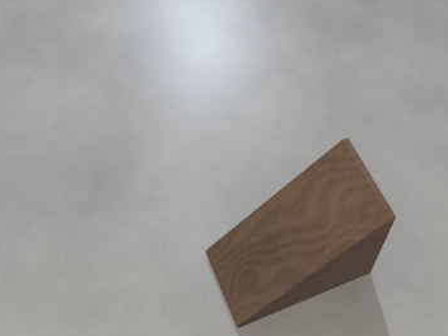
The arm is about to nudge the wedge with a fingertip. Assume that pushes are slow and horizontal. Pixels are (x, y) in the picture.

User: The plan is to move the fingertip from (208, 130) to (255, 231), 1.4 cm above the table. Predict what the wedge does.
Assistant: It slides, and turns counterclockwise by about 20° (seen from above).

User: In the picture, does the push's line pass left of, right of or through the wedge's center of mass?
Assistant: Left of it

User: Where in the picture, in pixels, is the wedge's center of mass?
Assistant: (309, 238)

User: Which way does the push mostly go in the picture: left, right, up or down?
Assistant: down
